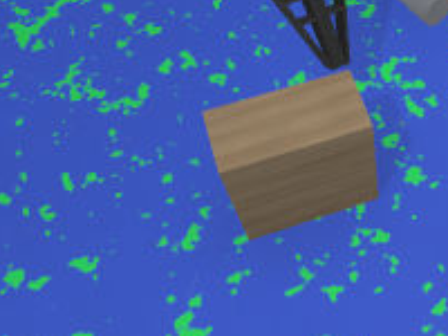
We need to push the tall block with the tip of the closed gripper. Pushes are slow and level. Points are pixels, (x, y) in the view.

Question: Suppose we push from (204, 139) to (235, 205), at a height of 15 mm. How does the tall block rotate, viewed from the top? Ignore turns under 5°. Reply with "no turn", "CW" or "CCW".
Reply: CCW
